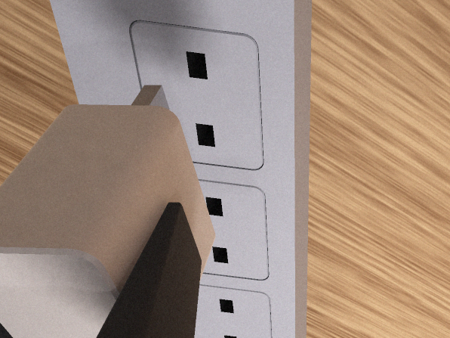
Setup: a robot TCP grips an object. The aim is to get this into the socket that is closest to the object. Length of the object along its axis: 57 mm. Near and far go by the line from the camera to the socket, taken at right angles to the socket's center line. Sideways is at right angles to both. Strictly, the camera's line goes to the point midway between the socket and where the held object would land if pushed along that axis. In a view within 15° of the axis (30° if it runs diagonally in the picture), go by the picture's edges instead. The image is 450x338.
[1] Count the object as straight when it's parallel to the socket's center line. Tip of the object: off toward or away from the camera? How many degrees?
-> Toward, 3°

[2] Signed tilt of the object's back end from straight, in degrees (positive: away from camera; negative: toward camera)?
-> +3°

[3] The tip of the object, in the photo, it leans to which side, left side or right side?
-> left

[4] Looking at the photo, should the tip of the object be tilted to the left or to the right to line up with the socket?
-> To the right.

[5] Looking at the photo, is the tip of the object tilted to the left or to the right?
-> To the left.

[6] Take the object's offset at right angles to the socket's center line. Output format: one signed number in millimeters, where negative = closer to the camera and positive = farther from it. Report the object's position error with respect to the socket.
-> -5

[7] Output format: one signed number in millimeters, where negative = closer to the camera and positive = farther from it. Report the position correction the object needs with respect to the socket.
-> 5

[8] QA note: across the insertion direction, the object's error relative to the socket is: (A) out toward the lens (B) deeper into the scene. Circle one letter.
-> A

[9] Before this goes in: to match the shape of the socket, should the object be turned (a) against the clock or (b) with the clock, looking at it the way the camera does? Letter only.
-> b

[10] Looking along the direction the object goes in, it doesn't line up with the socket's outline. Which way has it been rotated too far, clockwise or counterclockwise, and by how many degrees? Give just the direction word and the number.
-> counterclockwise 6

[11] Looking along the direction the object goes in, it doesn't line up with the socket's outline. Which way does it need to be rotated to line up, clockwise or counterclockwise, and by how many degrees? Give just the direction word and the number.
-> clockwise 6
